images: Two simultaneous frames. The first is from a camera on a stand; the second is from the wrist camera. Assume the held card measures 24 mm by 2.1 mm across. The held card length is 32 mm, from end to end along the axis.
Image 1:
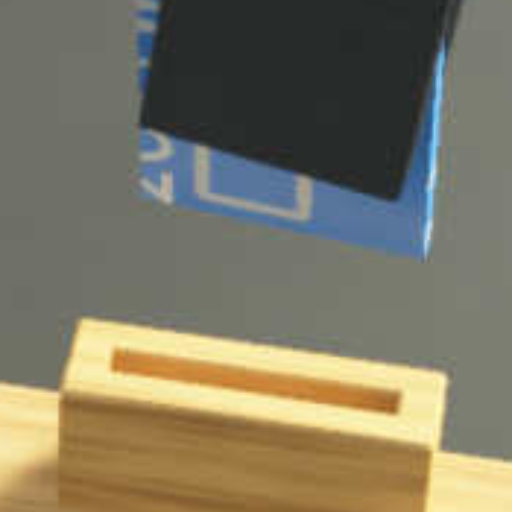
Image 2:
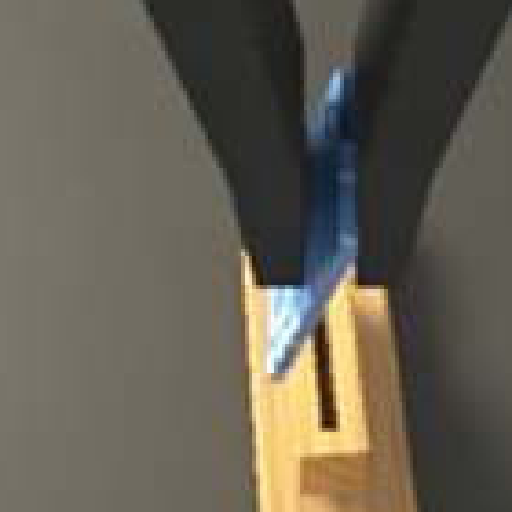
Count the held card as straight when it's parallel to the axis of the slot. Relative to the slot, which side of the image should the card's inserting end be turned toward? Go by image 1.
Left
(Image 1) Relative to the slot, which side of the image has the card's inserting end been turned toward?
Right
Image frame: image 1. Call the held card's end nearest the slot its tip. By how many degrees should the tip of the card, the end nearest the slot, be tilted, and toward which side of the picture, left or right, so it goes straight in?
2° to the left
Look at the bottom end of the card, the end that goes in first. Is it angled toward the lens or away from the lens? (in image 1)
away
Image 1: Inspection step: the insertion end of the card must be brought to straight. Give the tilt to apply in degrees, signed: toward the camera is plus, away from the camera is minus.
15°
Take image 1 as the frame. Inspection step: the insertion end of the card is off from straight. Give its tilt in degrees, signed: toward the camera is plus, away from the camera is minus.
-15°
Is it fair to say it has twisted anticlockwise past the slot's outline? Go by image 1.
No
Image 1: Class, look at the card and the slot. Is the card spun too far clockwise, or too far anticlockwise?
clockwise
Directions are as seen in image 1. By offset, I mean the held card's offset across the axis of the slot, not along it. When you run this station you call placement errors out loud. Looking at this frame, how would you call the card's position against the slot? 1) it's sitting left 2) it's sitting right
2
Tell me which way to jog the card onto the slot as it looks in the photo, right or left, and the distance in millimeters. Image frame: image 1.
Left, 1.6 millimeters
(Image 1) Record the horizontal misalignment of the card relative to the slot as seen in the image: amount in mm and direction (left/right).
1.6 mm right
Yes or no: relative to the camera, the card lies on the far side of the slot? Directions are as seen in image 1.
Yes
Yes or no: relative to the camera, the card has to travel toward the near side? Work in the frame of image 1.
Yes
